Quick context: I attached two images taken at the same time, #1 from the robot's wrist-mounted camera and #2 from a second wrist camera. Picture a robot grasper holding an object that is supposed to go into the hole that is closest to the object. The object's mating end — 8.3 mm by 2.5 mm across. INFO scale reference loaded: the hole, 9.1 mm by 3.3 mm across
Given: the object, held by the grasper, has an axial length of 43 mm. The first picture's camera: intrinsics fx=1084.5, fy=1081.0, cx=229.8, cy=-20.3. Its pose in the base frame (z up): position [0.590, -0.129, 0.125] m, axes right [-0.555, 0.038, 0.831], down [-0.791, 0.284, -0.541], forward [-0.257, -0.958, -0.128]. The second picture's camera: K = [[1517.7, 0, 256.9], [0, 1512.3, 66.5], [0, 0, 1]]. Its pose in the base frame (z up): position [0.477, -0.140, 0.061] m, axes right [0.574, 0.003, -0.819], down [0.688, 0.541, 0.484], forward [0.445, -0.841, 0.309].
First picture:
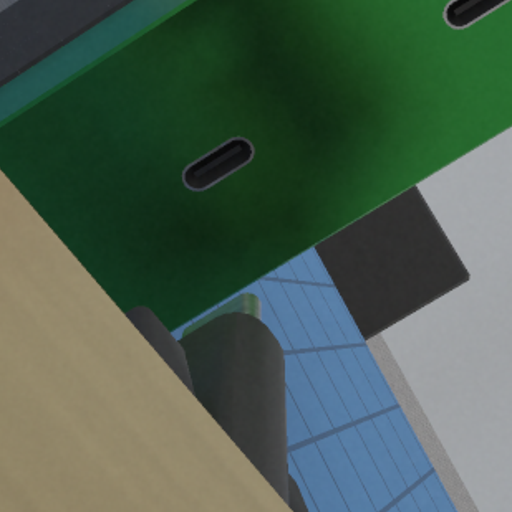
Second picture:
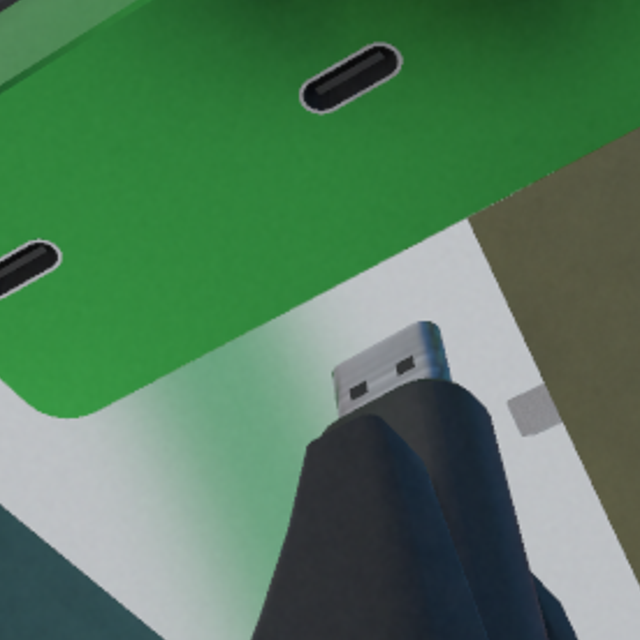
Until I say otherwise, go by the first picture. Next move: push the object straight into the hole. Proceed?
No. Tilt the object's back end 4 degrees right and 3 degrees away from the camera, pivoting on its tip. Shift the object 0.6 mm right. Then slide it straight in.
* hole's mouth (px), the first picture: x=218, y=164
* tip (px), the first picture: x=221, y=319
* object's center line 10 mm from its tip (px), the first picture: x=216, y=383
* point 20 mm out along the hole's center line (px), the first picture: x=223, y=250
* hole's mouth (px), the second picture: x=350, y=78
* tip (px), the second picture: x=385, y=351
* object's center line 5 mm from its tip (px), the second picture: x=396, y=407
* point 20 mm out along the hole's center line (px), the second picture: x=364, y=225
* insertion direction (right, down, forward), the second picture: [0.00, -0.54, 0.84]
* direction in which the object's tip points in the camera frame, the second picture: [-0.07, -0.59, 0.81]
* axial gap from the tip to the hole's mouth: 32.9 mm
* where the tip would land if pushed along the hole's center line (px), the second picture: x=356, y=82
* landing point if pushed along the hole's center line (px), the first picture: x=213, y=160
